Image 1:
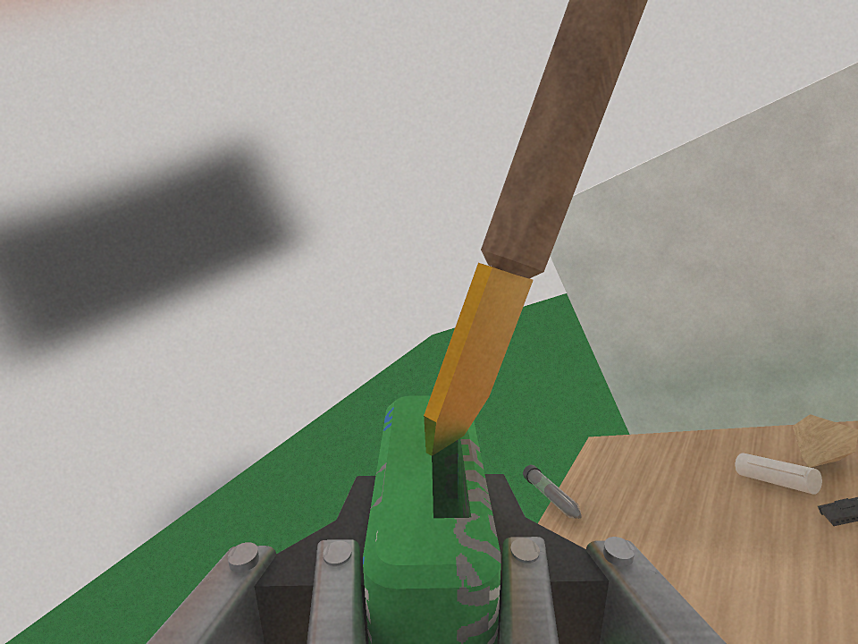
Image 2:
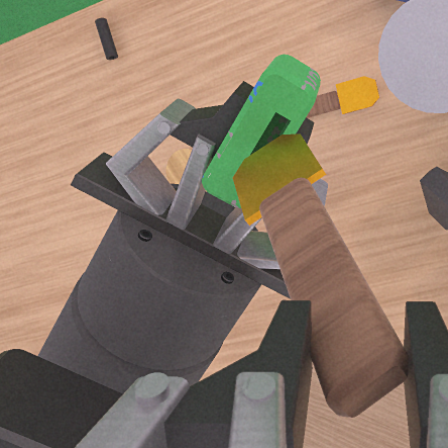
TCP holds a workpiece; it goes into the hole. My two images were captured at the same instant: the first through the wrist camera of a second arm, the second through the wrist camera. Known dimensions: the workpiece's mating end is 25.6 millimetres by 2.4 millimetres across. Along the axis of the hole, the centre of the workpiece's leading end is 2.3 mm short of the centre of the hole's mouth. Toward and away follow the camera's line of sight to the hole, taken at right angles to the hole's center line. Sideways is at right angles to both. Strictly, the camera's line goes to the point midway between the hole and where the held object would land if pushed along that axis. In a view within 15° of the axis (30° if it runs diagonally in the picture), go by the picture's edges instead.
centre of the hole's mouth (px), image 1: (447, 461)
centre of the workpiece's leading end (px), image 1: (446, 443)
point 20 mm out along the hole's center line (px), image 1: (447, 360)
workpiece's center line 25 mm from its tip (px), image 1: (492, 318)
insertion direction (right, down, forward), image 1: [0.01, 0.95, 0.31]
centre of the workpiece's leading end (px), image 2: (264, 148)
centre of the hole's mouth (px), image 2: (262, 150)
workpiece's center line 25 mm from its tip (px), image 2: (279, 182)
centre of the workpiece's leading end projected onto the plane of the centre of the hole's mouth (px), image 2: (265, 145)
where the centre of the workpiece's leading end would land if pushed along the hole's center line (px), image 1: (446, 454)

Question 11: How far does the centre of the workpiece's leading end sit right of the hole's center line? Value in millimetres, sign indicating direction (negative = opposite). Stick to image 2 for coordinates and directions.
0.0

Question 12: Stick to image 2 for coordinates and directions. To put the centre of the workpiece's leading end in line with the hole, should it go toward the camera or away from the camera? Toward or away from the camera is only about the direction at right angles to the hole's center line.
away

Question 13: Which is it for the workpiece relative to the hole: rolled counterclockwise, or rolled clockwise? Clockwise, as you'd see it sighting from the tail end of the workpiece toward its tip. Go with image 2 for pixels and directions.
clockwise

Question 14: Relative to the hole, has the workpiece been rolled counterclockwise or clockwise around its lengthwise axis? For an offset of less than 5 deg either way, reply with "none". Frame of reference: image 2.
clockwise

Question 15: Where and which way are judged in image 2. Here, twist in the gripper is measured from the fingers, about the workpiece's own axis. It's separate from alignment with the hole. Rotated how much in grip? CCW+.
+28.3°

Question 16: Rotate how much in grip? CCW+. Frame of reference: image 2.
-28.3°

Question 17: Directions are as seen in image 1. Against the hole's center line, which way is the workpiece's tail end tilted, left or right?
right

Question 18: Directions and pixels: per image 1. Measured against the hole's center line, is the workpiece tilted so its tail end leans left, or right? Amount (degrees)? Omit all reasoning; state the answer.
19.2 deg right
